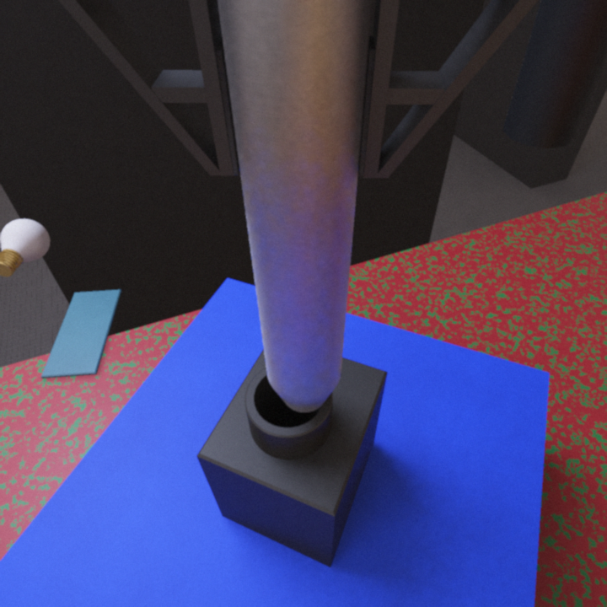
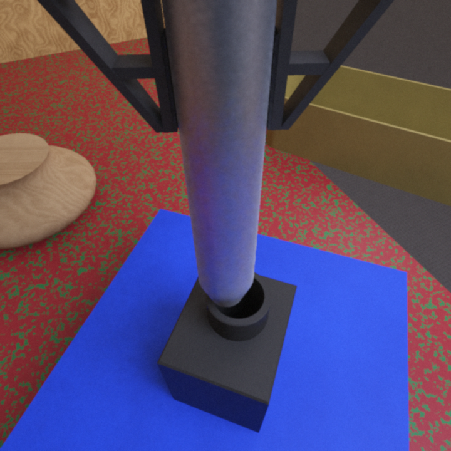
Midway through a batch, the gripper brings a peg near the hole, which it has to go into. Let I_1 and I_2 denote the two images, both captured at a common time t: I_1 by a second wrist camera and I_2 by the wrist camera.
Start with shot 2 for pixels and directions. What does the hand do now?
Move the peg 4 mm to the right. Then guide it straight in.
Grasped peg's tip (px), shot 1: (304, 392)
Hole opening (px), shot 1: (288, 396)
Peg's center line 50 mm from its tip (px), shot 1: (300, 236)
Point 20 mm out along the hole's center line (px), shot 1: (284, 347)
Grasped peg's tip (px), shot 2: (226, 292)
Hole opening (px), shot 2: (238, 294)
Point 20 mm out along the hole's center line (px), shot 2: (240, 260)
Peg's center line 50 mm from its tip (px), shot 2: (223, 176)
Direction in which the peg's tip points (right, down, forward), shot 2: [0.01, 0.68, 0.73]
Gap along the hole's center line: 2 mm
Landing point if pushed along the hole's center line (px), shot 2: (226, 294)
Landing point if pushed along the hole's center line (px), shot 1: (304, 396)
